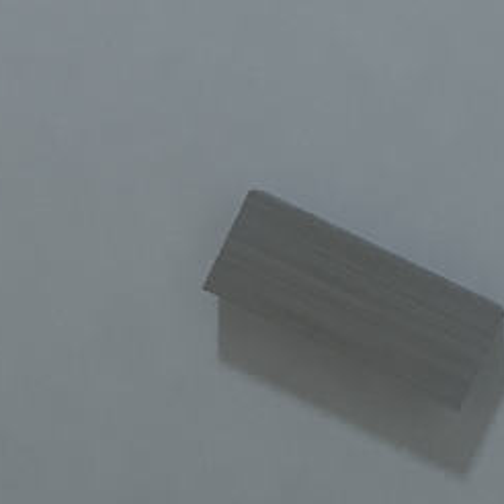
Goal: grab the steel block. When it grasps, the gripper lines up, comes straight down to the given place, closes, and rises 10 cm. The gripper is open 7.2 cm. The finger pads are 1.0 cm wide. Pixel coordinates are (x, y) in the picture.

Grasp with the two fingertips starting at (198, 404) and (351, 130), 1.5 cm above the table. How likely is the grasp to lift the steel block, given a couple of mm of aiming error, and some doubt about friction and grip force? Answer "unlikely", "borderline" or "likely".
borderline
